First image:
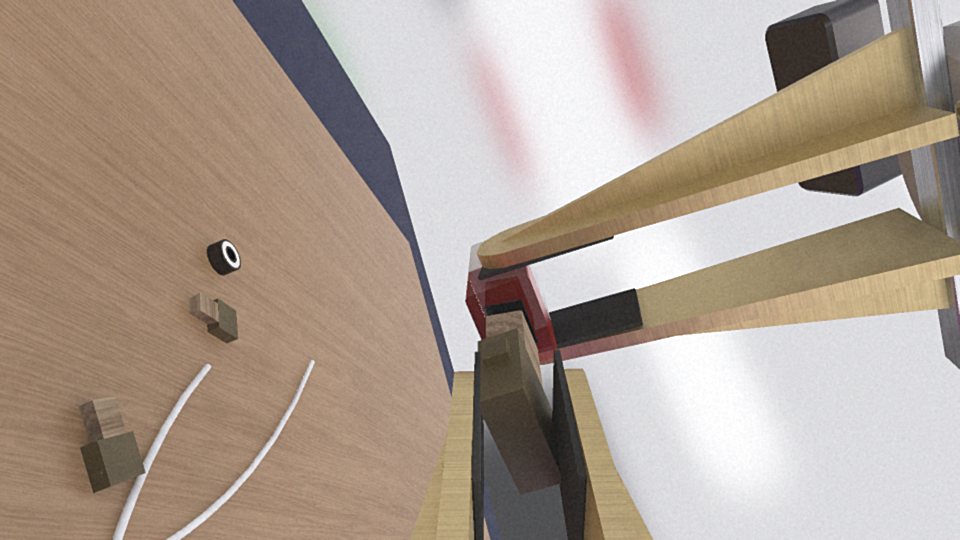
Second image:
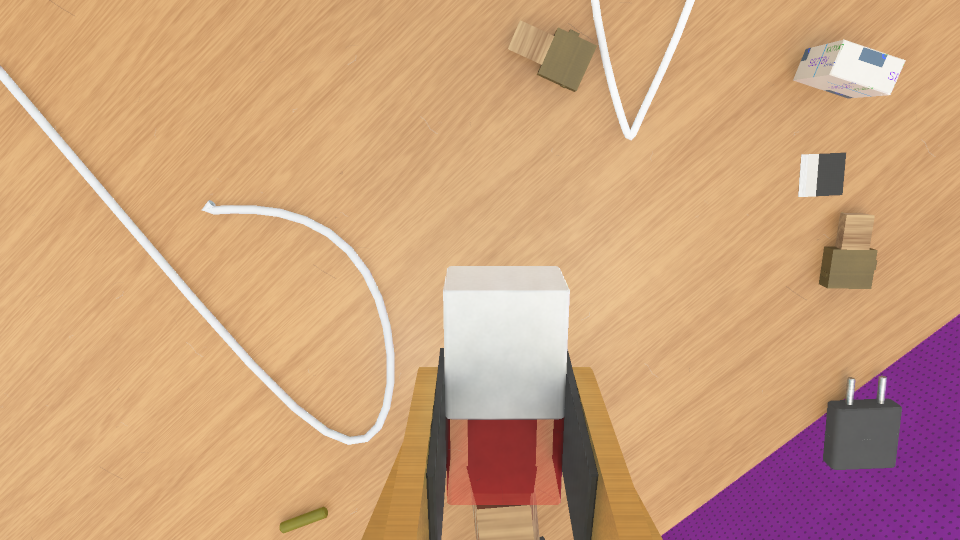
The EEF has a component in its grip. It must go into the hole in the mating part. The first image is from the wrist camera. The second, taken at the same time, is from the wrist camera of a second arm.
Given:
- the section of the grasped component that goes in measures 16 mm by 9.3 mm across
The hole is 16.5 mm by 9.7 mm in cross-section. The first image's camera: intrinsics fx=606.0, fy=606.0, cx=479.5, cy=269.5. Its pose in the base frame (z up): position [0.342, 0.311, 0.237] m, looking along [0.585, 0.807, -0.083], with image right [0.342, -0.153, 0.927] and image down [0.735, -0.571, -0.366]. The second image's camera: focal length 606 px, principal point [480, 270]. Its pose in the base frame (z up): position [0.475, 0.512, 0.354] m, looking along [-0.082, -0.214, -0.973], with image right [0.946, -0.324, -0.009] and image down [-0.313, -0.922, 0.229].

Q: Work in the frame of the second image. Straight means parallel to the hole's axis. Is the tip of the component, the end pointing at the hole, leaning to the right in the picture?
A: No
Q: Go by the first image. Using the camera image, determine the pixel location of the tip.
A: [512, 334]
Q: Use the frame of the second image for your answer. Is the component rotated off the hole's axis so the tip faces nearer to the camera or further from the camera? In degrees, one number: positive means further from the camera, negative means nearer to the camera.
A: -2.0
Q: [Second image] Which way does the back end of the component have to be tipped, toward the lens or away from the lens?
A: Toward the lens
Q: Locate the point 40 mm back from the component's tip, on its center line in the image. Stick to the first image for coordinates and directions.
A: [520, 433]
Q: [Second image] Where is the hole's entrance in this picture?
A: [502, 479]
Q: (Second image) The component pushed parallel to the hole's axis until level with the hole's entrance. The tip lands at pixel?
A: [502, 479]
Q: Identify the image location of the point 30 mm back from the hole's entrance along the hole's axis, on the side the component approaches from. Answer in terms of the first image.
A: [516, 382]
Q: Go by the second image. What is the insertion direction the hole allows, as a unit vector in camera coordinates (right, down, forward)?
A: [0.00, -0.96, -0.28]
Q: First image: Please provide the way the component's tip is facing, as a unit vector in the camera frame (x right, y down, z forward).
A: [0.01, -0.42, 0.91]
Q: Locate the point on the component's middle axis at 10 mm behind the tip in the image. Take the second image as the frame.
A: [506, 528]
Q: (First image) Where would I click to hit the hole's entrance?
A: [512, 327]
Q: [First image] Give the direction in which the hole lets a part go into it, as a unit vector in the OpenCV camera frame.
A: [0.02, -0.32, 0.95]
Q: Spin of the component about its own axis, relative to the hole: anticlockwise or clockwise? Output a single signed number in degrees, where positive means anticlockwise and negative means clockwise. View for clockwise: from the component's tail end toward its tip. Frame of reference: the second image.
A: 0.0
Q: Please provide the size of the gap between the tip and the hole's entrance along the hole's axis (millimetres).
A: 4 mm
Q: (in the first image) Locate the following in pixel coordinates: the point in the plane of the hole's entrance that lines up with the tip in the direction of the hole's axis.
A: [512, 327]
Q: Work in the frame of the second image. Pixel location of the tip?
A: [502, 494]
